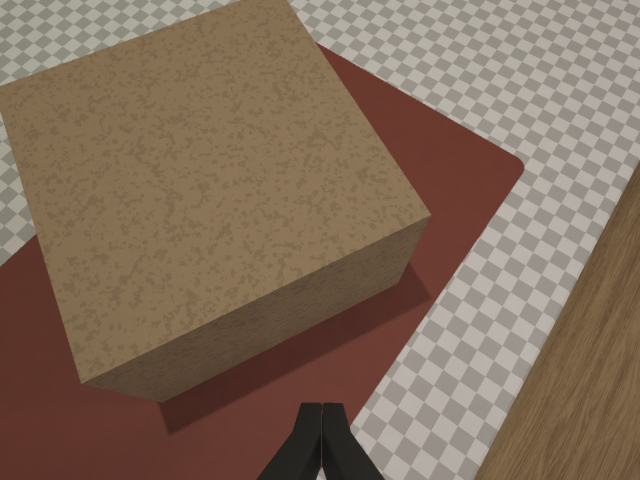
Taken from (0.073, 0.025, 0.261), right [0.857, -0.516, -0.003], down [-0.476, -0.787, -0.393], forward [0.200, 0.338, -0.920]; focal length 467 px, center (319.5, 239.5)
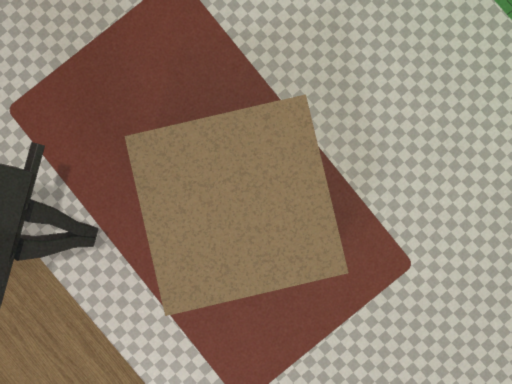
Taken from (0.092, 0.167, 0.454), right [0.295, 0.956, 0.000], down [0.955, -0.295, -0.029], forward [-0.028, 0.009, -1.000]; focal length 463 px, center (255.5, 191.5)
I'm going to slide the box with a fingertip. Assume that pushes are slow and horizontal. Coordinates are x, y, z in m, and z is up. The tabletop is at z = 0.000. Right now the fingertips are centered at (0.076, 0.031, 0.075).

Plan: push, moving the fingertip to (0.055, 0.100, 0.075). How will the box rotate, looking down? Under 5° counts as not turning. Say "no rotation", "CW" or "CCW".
CW

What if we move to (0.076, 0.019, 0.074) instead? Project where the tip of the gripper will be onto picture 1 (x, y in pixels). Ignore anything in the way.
(339, 450)

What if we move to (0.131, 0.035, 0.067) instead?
(429, 338)
